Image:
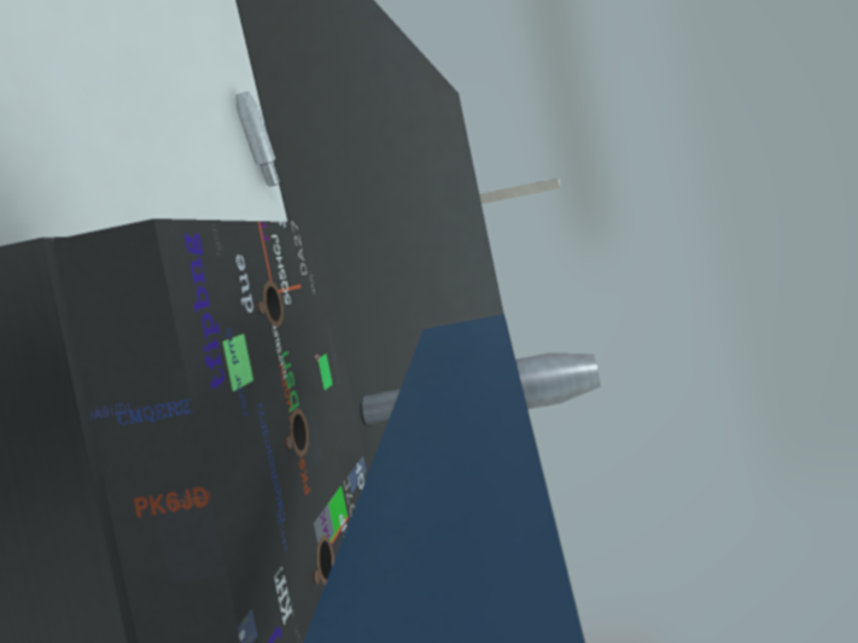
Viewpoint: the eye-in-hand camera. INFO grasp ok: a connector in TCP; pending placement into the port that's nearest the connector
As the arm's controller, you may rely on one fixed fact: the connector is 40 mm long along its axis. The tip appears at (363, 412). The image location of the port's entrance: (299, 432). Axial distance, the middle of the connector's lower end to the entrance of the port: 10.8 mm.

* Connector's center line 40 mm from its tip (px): (594, 371)
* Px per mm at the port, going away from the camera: 2.2
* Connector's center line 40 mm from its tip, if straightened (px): (594, 371)
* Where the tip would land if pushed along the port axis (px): (302, 423)
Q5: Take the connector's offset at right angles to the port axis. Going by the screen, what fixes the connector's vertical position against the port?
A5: Bring it lower
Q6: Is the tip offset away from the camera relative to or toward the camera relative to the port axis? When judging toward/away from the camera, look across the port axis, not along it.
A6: Away
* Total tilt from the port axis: 0 degrees
